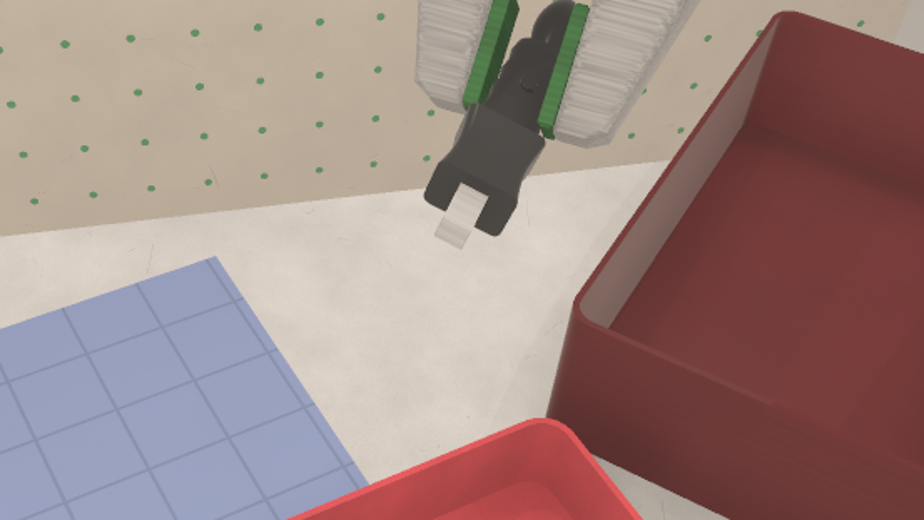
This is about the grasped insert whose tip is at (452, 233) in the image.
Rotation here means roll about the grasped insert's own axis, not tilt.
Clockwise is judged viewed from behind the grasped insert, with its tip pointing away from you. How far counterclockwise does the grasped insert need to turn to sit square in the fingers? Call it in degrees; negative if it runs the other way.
-16
